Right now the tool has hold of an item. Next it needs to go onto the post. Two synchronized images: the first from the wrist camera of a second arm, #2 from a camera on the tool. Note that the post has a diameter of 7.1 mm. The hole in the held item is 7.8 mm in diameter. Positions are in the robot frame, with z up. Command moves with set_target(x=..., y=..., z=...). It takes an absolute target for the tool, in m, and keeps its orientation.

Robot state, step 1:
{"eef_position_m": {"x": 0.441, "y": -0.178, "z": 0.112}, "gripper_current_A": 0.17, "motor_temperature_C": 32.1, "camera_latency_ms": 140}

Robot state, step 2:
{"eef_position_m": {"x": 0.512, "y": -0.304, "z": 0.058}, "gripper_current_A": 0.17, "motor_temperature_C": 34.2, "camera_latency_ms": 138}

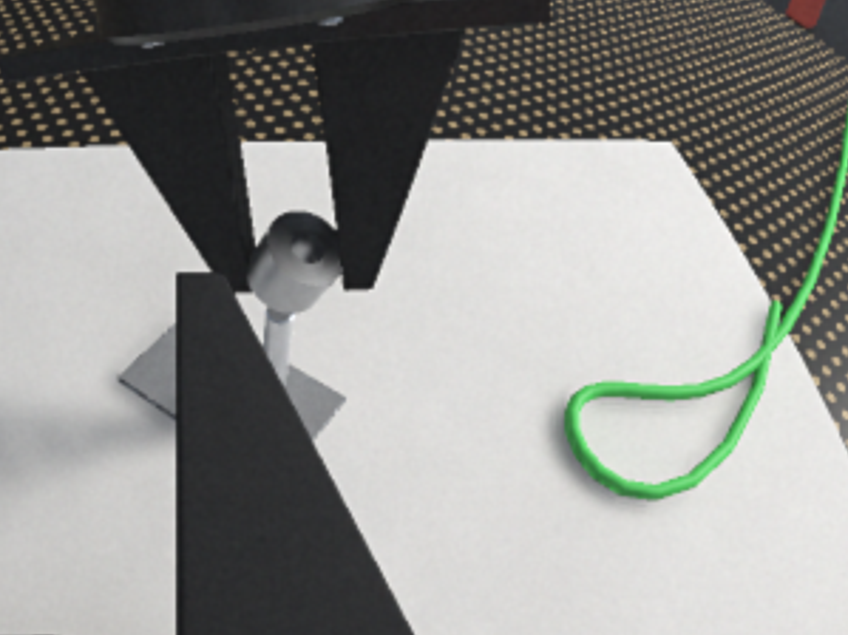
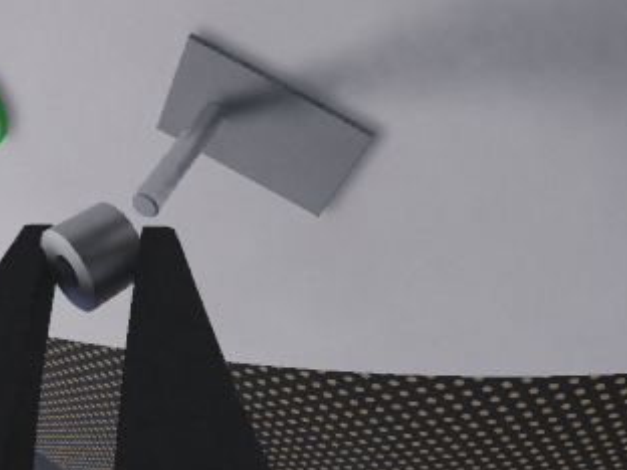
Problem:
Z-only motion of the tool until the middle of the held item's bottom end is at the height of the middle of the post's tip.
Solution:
set_target(x=0.512, y=-0.304, z=0.046)
